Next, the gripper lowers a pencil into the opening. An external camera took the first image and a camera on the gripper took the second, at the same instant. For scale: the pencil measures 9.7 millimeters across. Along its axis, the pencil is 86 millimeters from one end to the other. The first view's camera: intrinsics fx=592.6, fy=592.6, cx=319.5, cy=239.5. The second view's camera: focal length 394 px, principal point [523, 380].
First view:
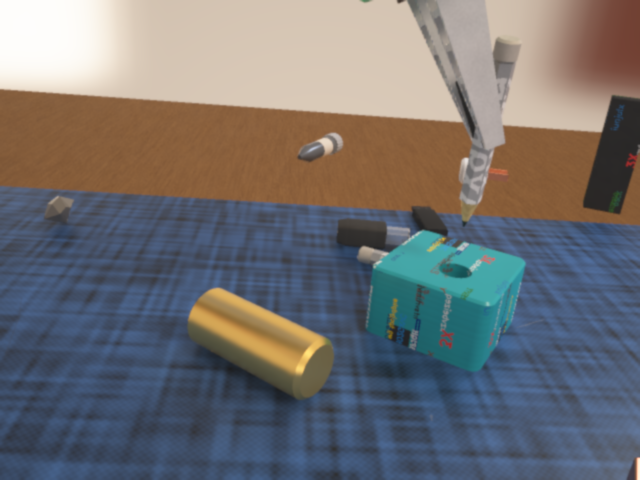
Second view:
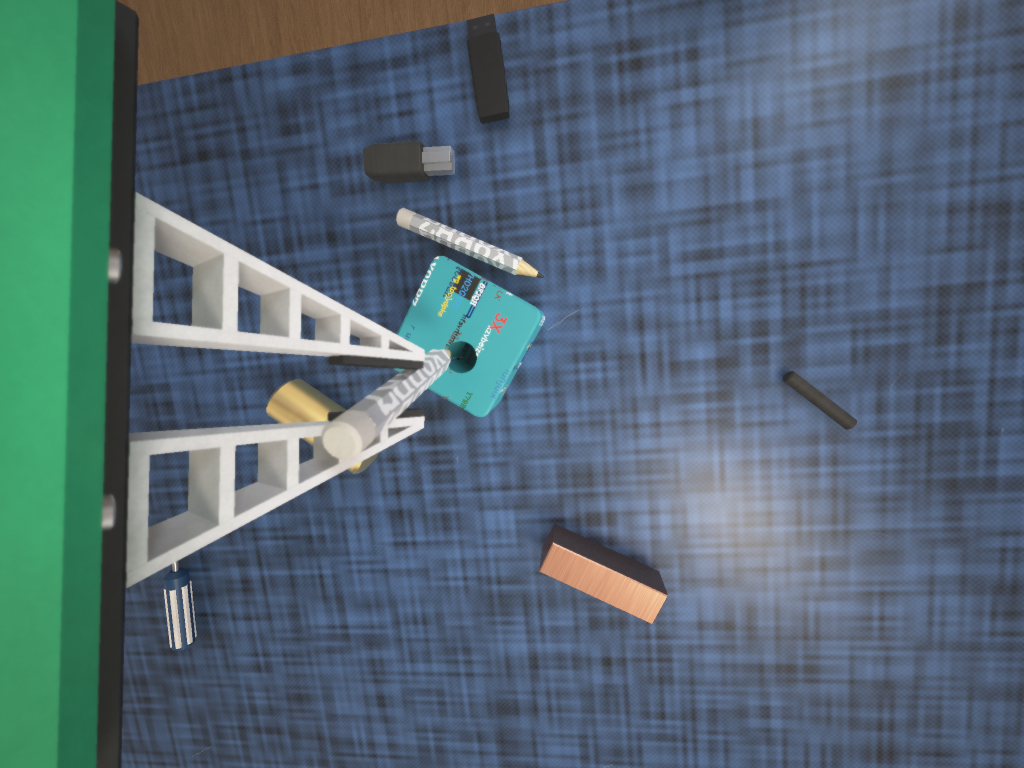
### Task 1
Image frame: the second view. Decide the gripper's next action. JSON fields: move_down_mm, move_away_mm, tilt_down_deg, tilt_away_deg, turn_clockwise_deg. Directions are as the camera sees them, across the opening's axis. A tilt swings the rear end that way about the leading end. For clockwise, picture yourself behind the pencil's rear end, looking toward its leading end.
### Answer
{"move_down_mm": 3.8, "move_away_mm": 1.8, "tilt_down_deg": -11, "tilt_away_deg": -2, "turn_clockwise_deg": 0}
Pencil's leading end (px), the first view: [463, 226]
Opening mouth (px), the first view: [455, 270]
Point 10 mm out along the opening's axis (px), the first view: [458, 251]
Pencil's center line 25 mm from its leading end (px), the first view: [475, 178]
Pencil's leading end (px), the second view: [449, 351]
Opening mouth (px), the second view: [461, 357]
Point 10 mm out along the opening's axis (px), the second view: [455, 358]
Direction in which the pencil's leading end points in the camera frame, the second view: [0.11, -0.31, 0.94]
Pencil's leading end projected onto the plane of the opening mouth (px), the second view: [462, 348]
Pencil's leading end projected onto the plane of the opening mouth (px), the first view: [455, 266]
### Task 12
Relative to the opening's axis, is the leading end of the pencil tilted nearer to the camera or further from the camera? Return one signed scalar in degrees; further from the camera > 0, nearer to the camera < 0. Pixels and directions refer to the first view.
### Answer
11
